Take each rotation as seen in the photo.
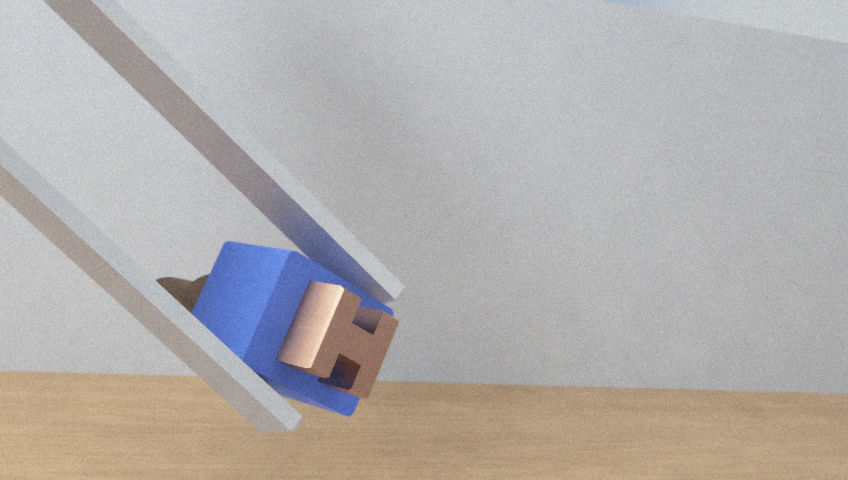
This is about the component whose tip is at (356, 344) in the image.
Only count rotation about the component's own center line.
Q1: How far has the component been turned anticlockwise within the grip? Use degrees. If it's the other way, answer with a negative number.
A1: 20
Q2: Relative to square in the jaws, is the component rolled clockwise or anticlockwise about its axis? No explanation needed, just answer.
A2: Anticlockwise
